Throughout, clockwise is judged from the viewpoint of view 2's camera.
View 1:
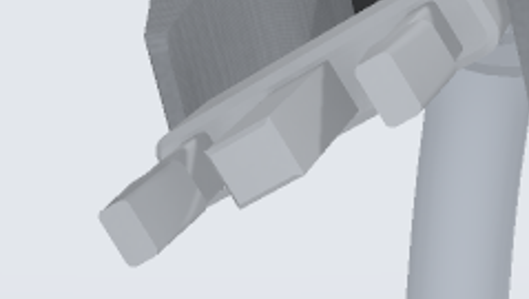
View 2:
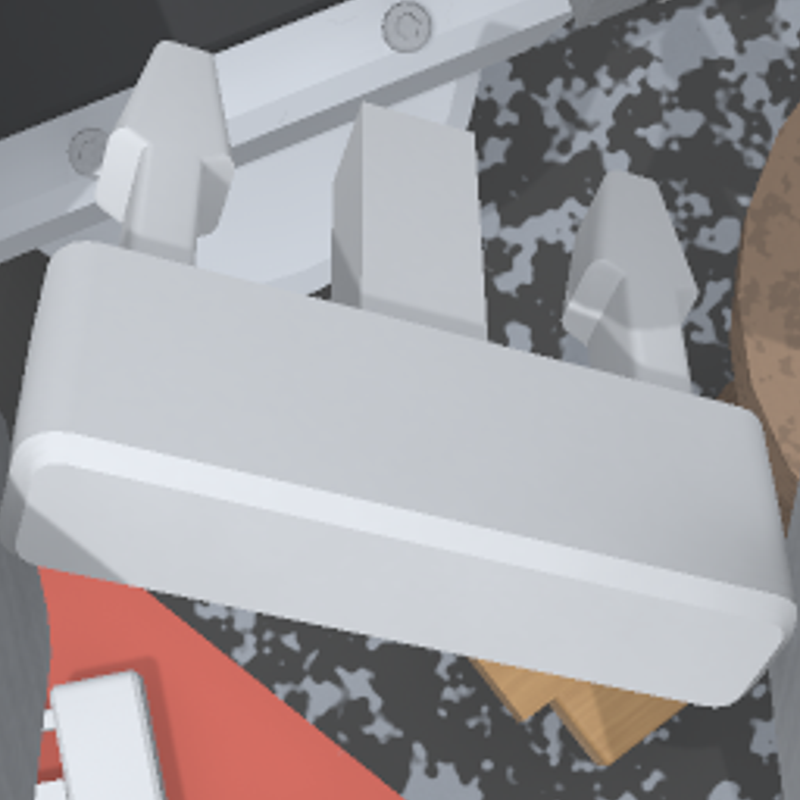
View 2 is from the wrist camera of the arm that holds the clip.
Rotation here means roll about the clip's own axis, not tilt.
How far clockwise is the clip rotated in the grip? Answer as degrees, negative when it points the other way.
19
